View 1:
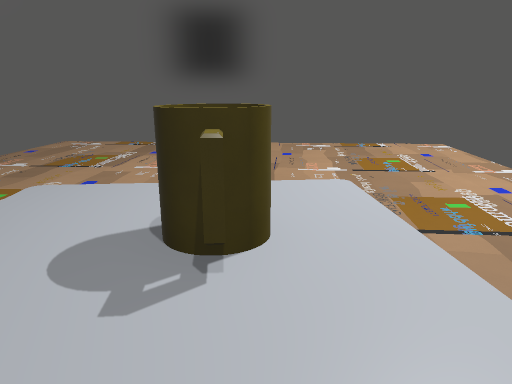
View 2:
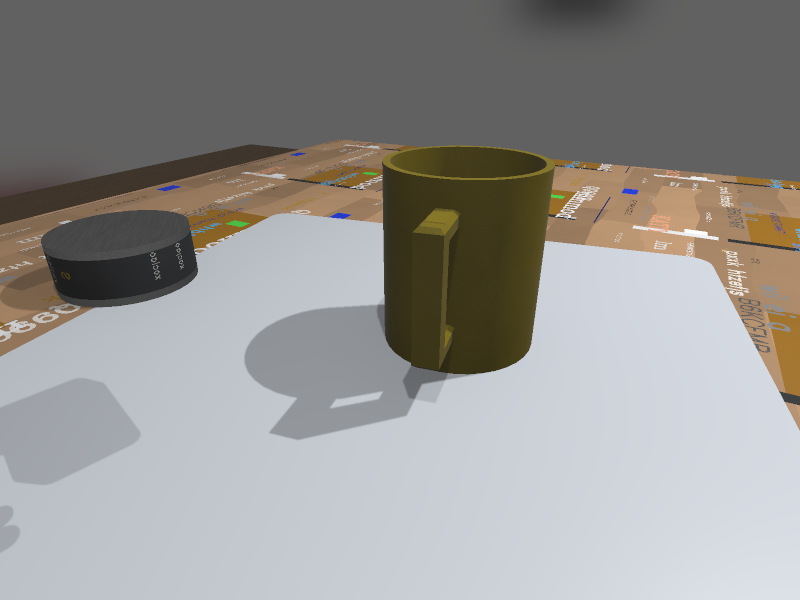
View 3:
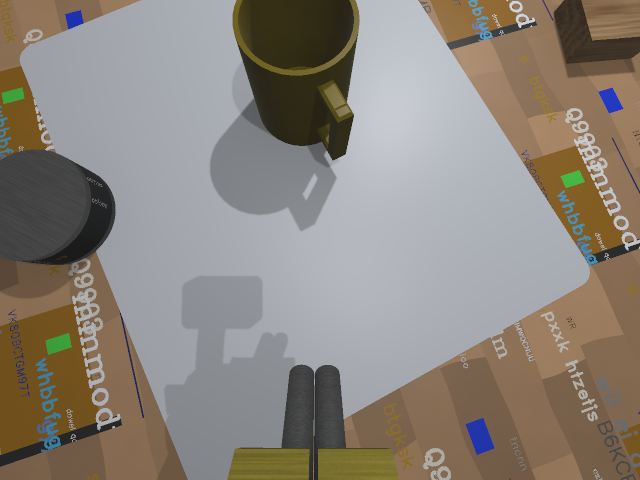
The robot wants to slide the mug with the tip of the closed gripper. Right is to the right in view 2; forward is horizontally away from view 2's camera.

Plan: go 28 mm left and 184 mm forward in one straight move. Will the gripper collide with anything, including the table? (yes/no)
no
